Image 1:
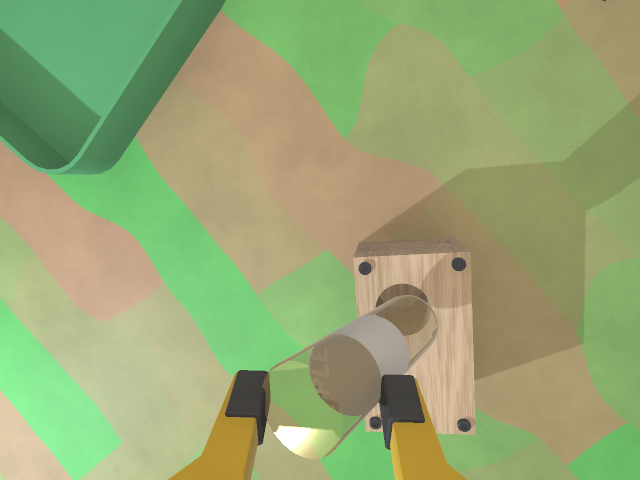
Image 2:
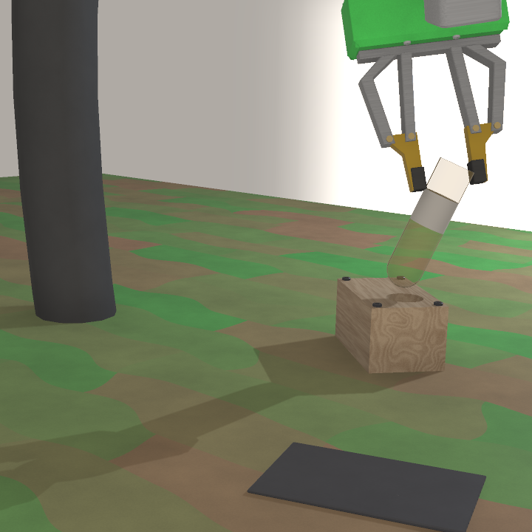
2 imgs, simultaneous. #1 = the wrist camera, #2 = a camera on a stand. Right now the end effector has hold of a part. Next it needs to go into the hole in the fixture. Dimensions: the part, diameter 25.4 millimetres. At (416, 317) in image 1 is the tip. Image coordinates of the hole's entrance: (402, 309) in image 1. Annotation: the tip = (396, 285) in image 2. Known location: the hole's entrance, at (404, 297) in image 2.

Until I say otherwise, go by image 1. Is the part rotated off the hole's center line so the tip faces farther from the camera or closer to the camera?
Farther

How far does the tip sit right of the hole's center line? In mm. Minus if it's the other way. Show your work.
Tip at (416, 317), hole at (402, 309)
Gap along the axis ≈ 9.0 mm
Pushed straight in, it lands at (415, 310)
Its miss has a component of 12.3 px right
Scale that way ≈ 2.11 px/mm
Offset = 12.3 / 2.11 = 5.8 mm
Answer: +5.8
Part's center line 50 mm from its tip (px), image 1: (370, 353)
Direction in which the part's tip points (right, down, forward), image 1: [0.54, -0.09, 0.84]
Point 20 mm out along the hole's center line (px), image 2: (406, 270)
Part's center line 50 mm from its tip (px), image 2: (429, 221)
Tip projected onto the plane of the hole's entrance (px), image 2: (396, 297)
